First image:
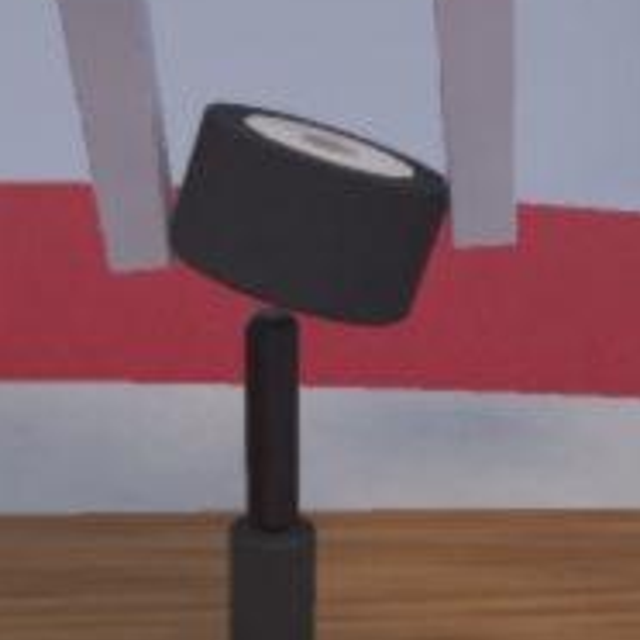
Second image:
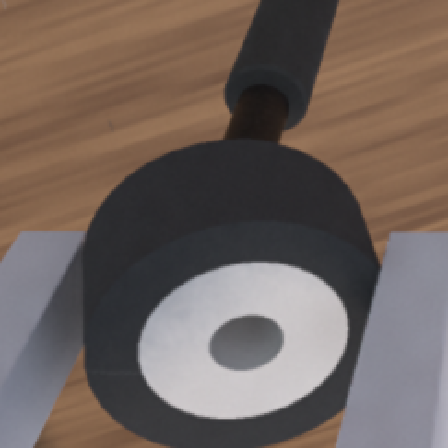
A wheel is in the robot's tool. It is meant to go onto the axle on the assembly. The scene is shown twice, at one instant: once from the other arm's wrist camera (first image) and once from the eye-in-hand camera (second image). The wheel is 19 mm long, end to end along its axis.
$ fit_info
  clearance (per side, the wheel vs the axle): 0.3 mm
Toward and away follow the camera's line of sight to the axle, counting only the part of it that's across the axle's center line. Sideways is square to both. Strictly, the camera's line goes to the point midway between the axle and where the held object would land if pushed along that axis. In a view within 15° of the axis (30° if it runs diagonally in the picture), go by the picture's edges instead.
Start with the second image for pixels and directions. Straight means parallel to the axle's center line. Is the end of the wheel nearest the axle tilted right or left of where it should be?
left
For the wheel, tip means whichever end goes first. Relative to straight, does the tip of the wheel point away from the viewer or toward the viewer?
away
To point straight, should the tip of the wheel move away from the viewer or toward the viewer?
toward
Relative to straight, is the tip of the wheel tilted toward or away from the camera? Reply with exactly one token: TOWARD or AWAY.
AWAY
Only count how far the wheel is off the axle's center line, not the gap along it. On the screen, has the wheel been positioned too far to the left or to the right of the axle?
It has been positioned too far to the right.
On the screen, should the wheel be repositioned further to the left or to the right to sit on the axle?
It should be repositioned further to the left.
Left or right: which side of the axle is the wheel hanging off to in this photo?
right
